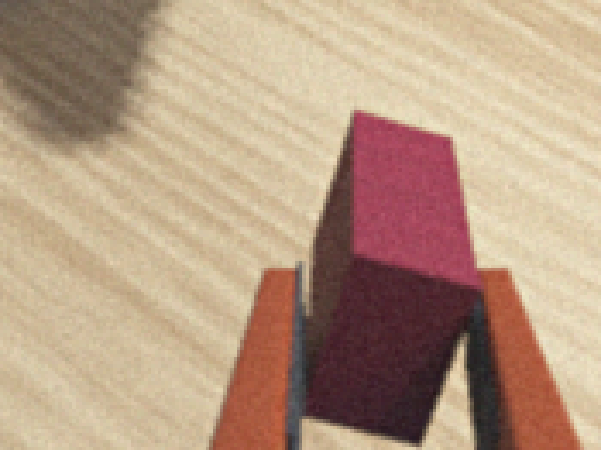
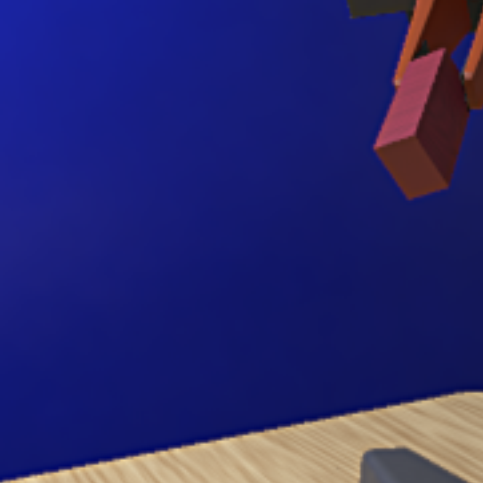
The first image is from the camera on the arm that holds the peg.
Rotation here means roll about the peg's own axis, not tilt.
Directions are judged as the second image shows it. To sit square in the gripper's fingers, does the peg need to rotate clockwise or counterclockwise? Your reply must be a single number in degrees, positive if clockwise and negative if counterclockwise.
16.7
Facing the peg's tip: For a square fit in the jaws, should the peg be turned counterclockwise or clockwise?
clockwise
